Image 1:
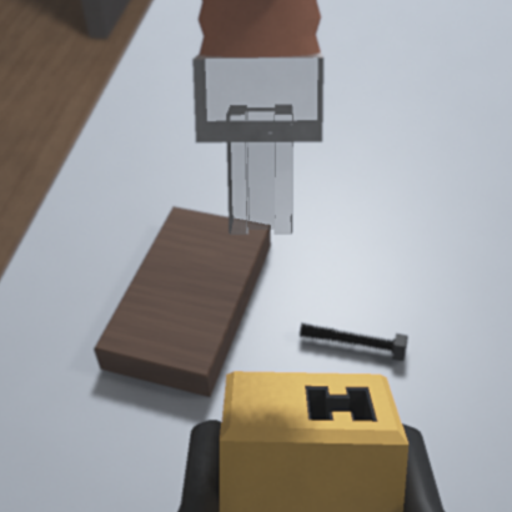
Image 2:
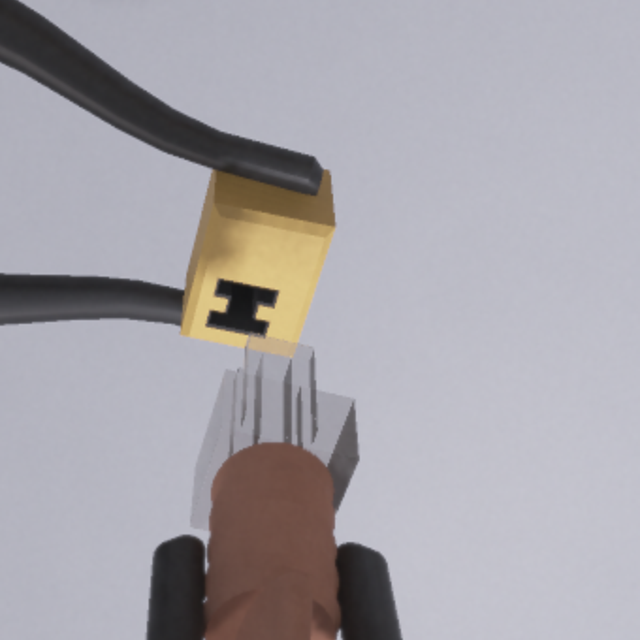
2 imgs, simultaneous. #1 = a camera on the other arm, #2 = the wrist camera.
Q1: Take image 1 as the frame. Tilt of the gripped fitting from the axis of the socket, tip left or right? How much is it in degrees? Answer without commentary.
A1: 1° right
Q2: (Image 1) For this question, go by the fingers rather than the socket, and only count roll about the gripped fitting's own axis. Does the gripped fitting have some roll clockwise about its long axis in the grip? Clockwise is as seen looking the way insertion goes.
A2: yes
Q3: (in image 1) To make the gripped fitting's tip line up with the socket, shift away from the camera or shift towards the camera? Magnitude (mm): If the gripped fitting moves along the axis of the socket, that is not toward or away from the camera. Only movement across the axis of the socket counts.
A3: 1.3 mm towards
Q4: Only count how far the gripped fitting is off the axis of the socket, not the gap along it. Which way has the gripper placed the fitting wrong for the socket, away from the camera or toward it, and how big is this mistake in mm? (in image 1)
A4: Away from the camera, 1.3 mm.
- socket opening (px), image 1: x=339, y=402
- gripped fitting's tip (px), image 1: x=261, y=225
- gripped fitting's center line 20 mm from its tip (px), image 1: x=260, y=89
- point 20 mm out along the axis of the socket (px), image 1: x=346, y=283
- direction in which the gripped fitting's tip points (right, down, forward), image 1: [0.01, 0.95, 0.31]
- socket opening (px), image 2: x=241, y=308
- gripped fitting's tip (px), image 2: x=273, y=363
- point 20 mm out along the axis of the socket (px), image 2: x=239, y=388
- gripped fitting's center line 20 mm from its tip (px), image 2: x=272, y=464
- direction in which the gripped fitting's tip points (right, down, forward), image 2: [0.11, -0.51, 0.85]
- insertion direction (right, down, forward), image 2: [0.09, -0.54, 0.84]
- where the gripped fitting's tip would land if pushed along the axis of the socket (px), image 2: x=272, y=249
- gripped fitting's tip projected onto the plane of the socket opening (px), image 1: x=258, y=394
